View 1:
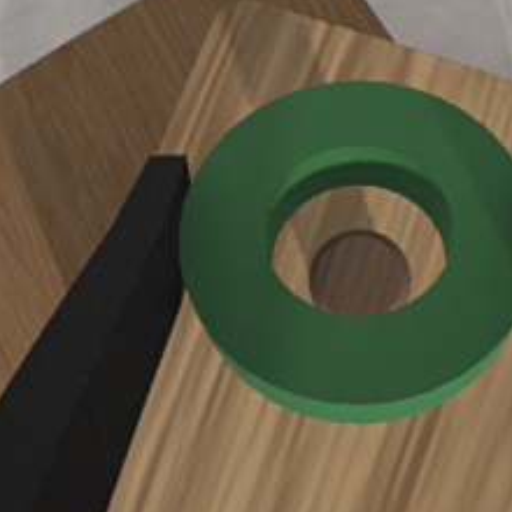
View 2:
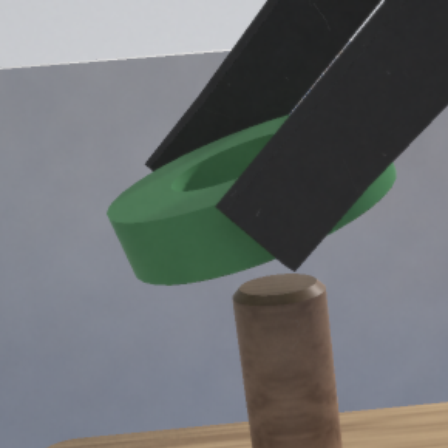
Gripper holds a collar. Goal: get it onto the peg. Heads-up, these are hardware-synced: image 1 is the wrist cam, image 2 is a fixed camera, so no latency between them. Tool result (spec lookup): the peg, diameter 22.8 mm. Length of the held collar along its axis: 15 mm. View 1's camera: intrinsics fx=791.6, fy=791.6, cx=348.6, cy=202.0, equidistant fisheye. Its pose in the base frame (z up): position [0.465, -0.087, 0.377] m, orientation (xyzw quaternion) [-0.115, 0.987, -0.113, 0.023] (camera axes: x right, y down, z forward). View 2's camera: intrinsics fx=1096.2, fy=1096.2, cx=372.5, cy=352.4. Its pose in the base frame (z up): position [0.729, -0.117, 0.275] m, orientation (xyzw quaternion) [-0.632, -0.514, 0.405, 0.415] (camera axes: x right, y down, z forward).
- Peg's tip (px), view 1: [359, 278]
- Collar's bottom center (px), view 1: [358, 261]
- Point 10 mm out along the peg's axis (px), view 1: [359, 272]
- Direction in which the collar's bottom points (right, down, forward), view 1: [0.02, 0.48, 0.88]
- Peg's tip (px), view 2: [278, 284]
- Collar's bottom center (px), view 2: [264, 219]
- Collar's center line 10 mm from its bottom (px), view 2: [249, 180]
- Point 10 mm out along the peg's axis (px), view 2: [273, 243]
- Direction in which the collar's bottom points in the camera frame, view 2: [0.33, 0.86, 0.40]
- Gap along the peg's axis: 16.2 mm
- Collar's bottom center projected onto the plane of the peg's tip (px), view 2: [272, 285]
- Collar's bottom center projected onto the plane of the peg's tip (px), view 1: [359, 272]
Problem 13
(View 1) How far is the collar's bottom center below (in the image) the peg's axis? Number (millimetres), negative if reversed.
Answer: -1.3
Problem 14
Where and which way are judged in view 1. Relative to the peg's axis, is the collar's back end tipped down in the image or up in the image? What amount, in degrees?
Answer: 15 degrees up
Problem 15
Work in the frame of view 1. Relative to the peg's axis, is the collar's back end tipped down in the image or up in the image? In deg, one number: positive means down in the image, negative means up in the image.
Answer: -15
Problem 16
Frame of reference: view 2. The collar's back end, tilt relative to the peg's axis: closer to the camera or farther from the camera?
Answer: Closer
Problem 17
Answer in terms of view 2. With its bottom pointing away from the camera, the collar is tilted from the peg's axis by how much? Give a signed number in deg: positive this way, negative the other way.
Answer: 4
